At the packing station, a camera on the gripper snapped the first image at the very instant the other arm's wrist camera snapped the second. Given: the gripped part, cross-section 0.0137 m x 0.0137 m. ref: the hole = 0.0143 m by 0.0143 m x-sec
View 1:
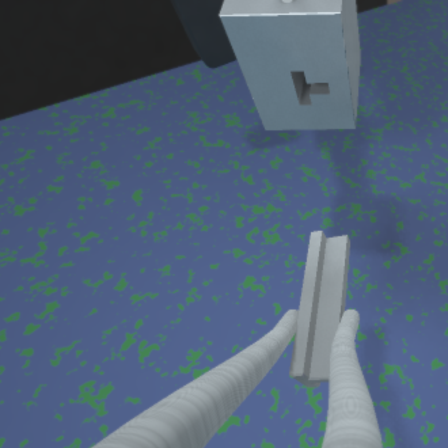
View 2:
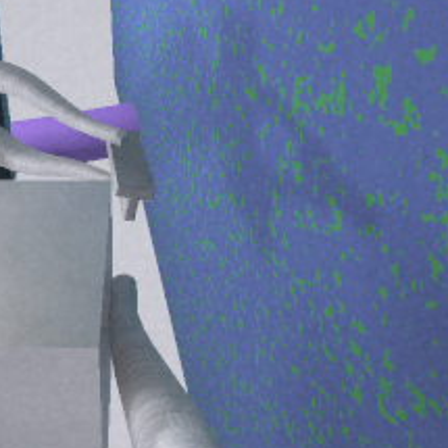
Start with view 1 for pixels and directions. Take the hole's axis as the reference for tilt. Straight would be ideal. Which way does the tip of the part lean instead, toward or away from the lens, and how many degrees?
Away from the lens, 5°

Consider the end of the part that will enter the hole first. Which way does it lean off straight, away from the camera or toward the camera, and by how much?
Away from the camera, 5°

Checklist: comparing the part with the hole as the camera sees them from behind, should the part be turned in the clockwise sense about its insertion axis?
Yes

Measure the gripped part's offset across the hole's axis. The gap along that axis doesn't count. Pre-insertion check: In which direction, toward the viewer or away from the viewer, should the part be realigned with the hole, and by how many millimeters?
Toward the viewer, 21.4 mm

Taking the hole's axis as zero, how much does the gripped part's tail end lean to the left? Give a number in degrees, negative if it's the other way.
+1
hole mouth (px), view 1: (312, 88)
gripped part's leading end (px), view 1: (333, 239)
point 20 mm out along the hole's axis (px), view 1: (307, 122)
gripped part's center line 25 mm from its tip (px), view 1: (327, 290)
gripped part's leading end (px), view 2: (132, 204)
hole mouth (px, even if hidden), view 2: (34, 277)
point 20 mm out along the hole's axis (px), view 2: (45, 237)
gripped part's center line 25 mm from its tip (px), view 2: (126, 175)
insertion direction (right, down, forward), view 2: [-0.02, 0.56, -0.83]
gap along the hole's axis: 58.1 mm
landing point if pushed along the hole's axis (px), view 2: (133, 306)
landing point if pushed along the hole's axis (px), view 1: (342, 139)
